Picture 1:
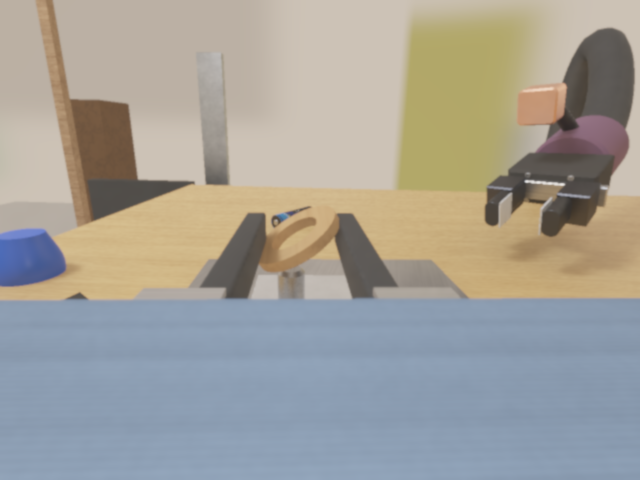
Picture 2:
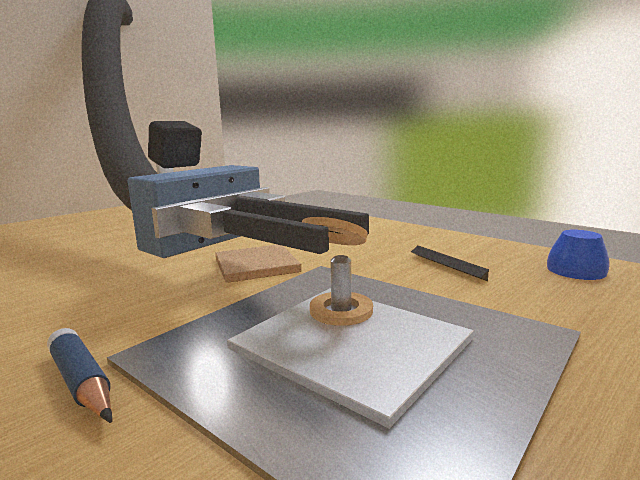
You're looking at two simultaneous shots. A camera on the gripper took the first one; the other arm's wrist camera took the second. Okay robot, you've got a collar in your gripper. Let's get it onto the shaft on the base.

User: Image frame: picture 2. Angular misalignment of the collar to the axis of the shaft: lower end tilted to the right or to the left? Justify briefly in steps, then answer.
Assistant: Lower end at (333, 235)
10 mm back along its center line: (335, 221)
If it were straight, that would be at (332, 220)
The difference has a component of 3.0 px to the right
At about 1.58 px/mm, that's 3.0 / 1.58 = 1.9 mm
Its rear end leans asin(1.9 / 10) = 11° that way, so its lower end points to the left
Final answer: Left

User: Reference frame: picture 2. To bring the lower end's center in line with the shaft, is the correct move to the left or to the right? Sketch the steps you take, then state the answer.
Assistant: Lower end at (333, 235), shaft at (340, 257)
Gap along the axis ≈ 14.7 mm
Pushed straight on, it lands at (333, 258)
Its miss has a component of 7.5 px to the left
Scale that way ≈ 1.56 px/mm
Offset = 7.5 / 1.56 = 4.8 mm
Final answer: Right

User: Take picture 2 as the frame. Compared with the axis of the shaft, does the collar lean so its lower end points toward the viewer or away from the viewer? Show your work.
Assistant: If it were straight, the collar would be seen about 75° from end-on
It's seen about 104° from end-on
Its rear end leans 104 - 75 = 29° away from the viewer, so its lower end points toward the viewer
Final answer: Toward
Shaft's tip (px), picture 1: (291, 268)
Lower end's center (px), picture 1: (299, 241)
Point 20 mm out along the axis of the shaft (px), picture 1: (291, 228)
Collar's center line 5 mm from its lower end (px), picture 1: (294, 233)
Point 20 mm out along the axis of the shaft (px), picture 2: (340, 227)
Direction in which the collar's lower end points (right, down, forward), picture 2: [-0.19, 0.96, -0.23]
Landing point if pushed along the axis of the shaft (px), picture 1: (299, 270)

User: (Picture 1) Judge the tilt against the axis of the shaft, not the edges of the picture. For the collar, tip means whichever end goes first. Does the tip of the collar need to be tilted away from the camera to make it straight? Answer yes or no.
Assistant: no
